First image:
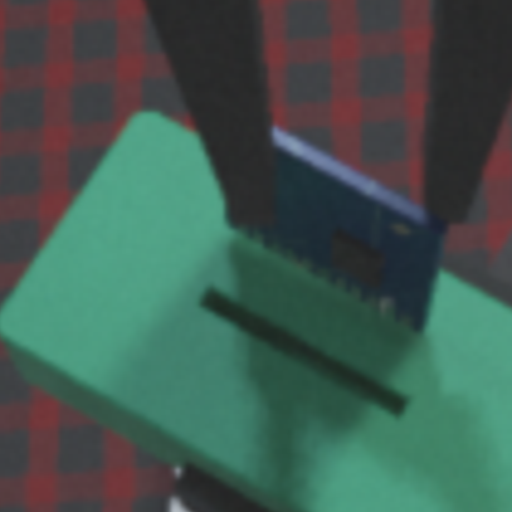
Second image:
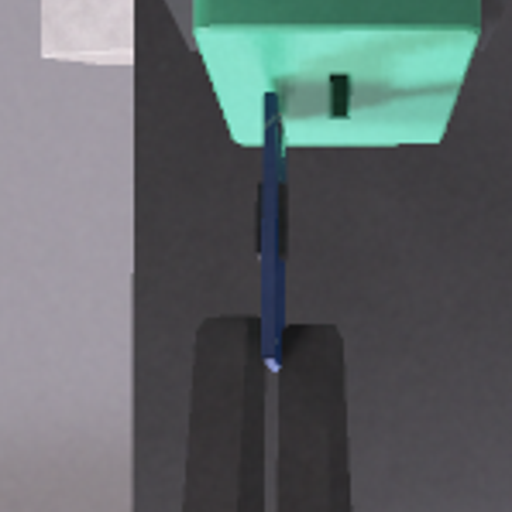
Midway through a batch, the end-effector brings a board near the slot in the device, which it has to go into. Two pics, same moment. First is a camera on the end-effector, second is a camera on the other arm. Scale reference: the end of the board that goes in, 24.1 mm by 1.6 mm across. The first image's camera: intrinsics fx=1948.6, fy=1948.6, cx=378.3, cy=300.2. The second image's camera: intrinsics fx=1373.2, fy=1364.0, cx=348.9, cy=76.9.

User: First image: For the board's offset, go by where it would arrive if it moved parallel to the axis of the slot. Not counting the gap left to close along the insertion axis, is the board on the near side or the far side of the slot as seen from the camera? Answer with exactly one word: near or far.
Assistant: far
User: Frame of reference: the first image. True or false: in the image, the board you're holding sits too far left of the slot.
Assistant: False
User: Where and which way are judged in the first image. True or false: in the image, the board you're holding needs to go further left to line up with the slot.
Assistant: True
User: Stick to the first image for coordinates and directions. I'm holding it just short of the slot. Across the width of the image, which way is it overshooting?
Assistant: To the right.
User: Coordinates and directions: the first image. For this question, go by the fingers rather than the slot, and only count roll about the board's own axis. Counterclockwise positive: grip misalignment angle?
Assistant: -30°
